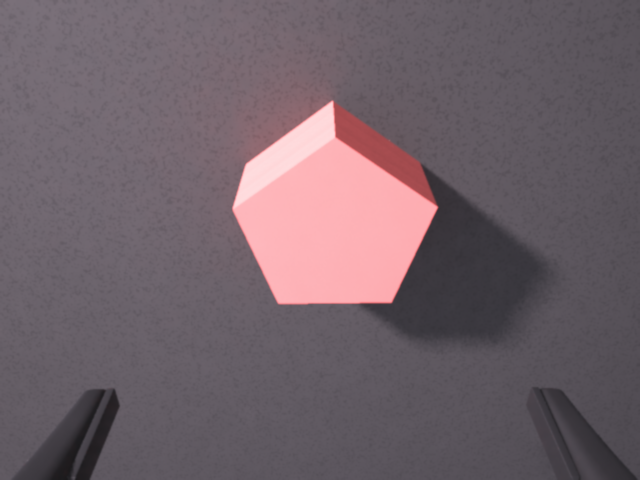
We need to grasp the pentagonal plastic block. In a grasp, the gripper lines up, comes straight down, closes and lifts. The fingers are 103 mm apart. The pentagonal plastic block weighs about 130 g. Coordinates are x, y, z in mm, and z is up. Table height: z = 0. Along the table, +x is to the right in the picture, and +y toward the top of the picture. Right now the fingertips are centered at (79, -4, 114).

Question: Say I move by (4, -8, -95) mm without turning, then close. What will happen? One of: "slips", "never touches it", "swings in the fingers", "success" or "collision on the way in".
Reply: success

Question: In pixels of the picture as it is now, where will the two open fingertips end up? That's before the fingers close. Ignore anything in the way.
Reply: (208, 229) and (457, 229)

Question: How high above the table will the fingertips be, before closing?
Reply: 19 mm

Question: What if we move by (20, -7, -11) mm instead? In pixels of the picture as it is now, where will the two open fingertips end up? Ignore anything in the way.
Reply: (208, 382) and (582, 382)

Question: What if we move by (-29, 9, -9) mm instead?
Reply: (9, 344) and (409, 343)

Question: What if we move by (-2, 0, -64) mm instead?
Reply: (172, 256) and (463, 255)
